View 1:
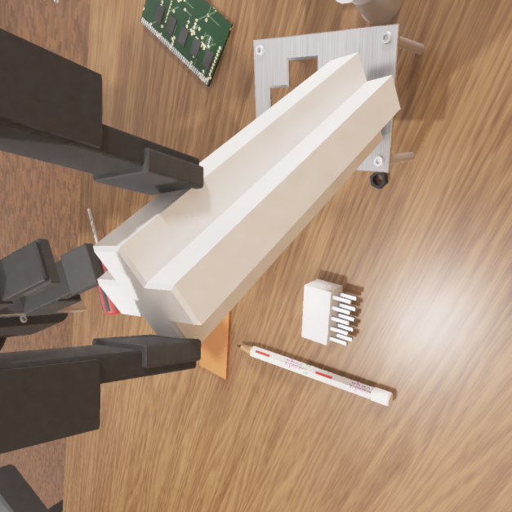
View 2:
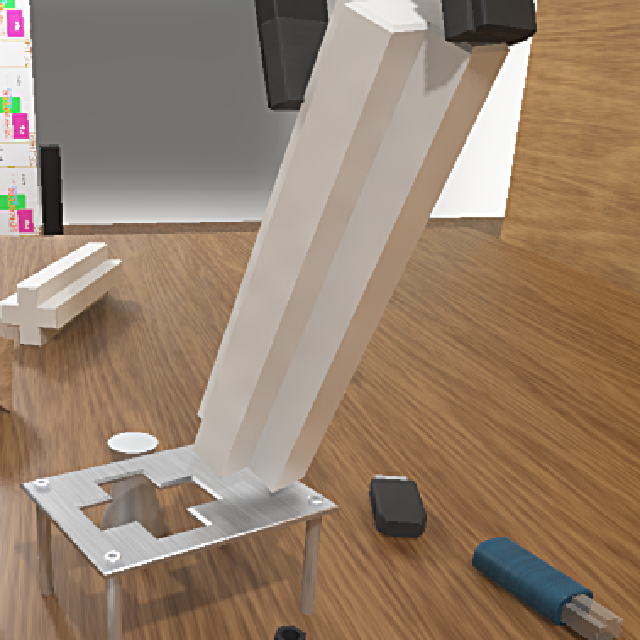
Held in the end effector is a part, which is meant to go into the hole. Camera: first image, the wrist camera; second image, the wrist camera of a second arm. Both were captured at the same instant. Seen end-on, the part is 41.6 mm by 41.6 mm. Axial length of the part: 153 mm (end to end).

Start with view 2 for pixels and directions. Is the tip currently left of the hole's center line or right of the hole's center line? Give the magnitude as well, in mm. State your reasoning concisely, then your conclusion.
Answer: Tip at (248, 447), hole at (149, 501)
Gap along the axis ≈ 10.7 mm
Pushed straight in, it lands at (247, 474)
Its miss has a component of 97.0 px right
Scale that way ≈ 2.86 px/mm
Offset = 97.0 / 2.86 = 33.9 mm
Final answer: 33.9 mm right
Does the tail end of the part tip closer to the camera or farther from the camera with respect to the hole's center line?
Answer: Closer
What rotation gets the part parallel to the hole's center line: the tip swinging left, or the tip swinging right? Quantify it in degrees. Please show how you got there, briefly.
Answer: Tip at (248, 447)
50 mm back along its center line: (292, 339)
If it were straight, that would be at (255, 311)
The difference has a component of 34.4 px right
At about 3.08 px/mm, that's 34.4 / 3.08 = 11.2 mm
Its tail end leans asin(11.2 / 50) = 13° that way, so its tip points left
Final answer: 13° right
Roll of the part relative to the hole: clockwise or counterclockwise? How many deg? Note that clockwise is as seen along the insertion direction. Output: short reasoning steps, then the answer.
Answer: Across its tip, its midline runs from (214, 412) to (284, 485)
Matched to the hole, that would run from (221, 410) to (277, 487)
So it's rolled about 10° counterclockwise
Final answer: 10° counterclockwise
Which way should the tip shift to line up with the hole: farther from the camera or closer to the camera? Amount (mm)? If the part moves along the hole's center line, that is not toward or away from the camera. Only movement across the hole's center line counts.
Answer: 22.9 mm closer
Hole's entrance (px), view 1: (301, 104)
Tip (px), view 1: (358, 100)
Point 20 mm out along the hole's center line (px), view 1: (280, 103)
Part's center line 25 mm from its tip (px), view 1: (335, 122)
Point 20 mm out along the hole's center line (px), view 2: (149, 447)
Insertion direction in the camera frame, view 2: [0.00, 0.92, 0.38]
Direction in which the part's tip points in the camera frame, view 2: [-0.21, 0.71, 0.68]
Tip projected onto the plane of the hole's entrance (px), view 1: (368, 100)
